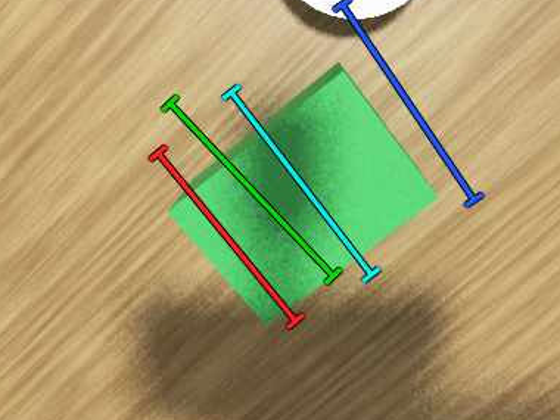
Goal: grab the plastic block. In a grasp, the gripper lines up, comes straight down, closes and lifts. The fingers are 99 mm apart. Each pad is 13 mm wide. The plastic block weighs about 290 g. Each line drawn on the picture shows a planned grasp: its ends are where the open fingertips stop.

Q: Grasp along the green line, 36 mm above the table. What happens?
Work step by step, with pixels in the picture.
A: Open fingertips: (170, 103) and (333, 276)
Way in: clear.
The fingers overlap it by 26 mm from their tips.
Width at the pads: 61 mm
Once gripped, the pads press on it about 5° from head-on.
Weight: about 290 g
Center of mass: (303, 188), 16 mm horizontally from the middle of where it's gripped
The pads can hold that.
Answer: It's held firmly, and lifts cleanly.
